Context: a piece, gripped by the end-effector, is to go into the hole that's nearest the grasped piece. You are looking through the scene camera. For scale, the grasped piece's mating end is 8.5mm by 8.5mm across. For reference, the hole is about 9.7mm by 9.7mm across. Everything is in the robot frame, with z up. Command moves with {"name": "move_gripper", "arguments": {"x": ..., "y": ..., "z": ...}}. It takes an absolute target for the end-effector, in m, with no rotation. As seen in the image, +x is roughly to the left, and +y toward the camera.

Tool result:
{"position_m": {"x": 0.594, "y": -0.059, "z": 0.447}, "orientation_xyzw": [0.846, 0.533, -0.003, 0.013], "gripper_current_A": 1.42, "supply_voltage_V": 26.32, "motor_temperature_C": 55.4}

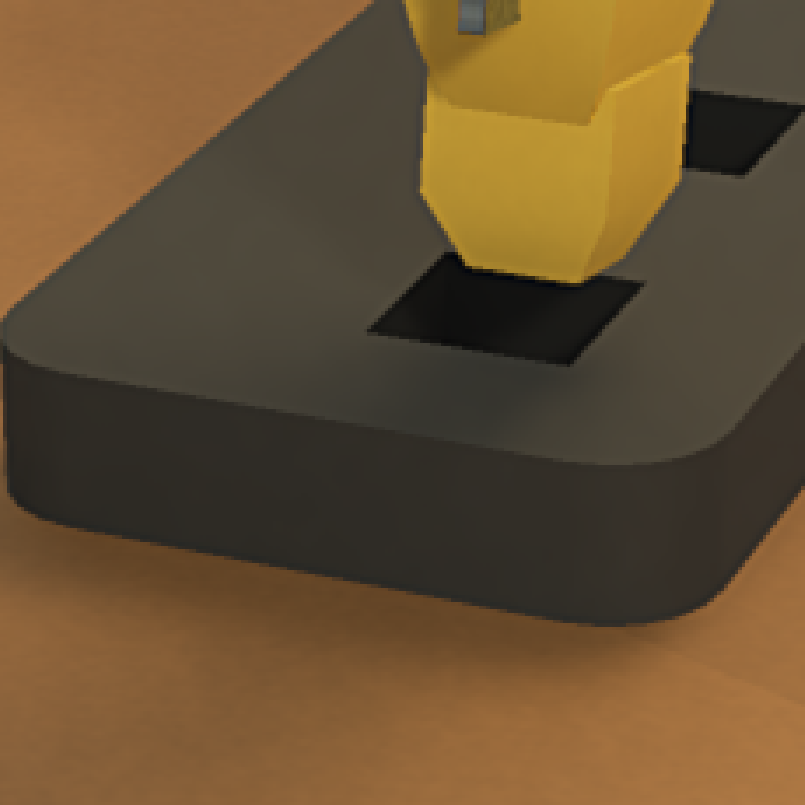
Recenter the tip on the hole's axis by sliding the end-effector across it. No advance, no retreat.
{"name": "move_gripper", "arguments": {"x": 0.595, "y": -0.063, "z": 0.447}}
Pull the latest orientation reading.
[0.846, 0.533, -0.003, 0.013]
